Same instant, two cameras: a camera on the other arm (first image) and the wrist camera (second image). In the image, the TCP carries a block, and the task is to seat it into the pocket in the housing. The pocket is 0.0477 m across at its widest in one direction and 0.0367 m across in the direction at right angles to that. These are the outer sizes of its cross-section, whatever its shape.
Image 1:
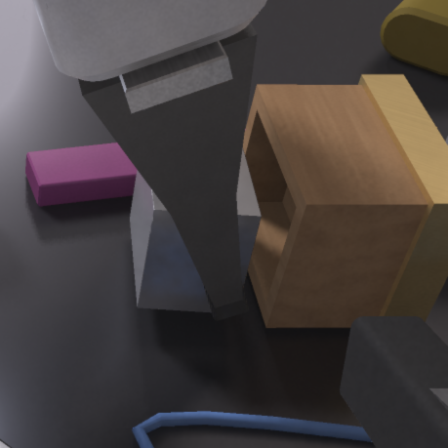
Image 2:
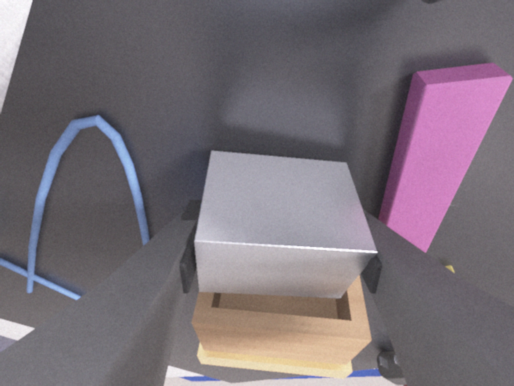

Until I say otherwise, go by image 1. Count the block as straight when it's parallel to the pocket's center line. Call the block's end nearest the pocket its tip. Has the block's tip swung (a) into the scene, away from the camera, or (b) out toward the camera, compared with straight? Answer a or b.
b
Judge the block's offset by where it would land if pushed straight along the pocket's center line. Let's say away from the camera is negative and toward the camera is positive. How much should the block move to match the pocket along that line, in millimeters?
-2.9 mm
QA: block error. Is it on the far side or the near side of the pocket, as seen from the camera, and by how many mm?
Near side, 2.9 mm
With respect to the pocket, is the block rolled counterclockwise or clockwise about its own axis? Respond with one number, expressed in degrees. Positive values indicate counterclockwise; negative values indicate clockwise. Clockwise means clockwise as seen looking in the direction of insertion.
5
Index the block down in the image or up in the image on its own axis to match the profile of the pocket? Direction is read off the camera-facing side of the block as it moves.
Down
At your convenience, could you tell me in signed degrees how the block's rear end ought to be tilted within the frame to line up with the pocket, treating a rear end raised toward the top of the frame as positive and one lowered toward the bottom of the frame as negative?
-4°
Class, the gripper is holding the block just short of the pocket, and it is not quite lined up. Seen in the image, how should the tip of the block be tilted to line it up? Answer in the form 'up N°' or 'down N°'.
up 4°
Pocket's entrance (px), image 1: (261, 204)
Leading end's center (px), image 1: (237, 220)
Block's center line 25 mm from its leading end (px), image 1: (154, 215)
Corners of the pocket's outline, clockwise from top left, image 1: (256, 109), (296, 207), (266, 302), (233, 201)
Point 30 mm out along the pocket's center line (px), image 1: (163, 204)
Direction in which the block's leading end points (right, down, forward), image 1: [1.00, 0.07, -0.04]
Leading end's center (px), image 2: (269, 248)
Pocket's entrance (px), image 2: (281, 265)
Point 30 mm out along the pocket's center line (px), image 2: (289, 216)
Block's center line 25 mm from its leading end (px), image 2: (281, 204)
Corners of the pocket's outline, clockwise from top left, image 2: (228, 222), (338, 231), (351, 320), (211, 307)
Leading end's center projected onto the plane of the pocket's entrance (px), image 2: (268, 259)
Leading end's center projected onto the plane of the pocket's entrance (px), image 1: (264, 220)
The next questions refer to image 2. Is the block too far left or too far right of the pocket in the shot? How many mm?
Left, 5.5 mm
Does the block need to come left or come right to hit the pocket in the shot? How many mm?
Right, 5.5 mm
